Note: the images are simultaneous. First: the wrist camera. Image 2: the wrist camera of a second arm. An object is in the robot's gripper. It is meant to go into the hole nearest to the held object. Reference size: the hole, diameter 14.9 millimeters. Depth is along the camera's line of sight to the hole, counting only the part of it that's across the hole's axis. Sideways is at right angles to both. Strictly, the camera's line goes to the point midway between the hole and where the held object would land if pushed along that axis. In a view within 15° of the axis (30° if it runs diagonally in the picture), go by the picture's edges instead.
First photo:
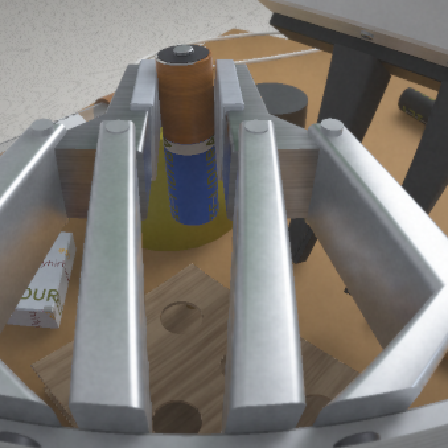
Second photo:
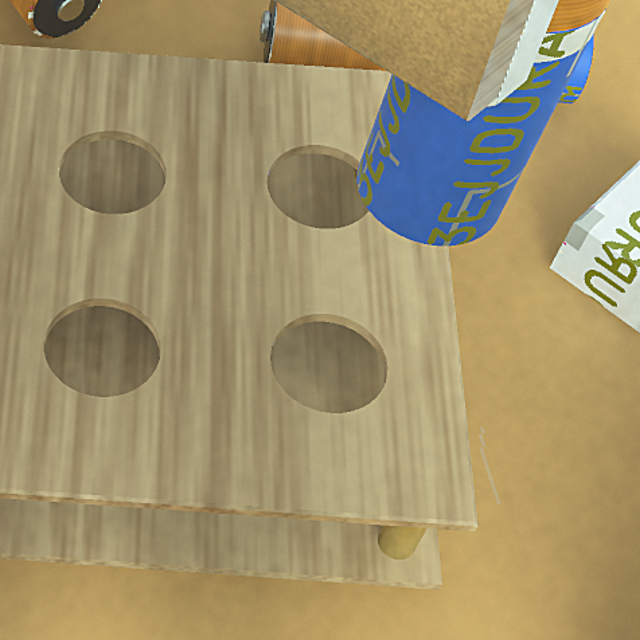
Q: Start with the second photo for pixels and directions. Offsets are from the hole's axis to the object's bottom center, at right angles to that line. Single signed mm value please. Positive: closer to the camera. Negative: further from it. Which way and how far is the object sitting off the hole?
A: 7.6
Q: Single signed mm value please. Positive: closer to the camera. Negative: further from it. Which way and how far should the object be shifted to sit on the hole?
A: -7.6
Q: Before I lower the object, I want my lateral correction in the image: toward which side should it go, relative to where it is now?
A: The left.
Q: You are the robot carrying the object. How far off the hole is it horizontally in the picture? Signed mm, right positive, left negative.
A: +3.7 mm
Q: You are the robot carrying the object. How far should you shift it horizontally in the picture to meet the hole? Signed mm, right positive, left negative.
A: -3.7 mm
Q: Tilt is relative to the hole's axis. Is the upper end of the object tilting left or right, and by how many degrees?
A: Right, 2 degrees
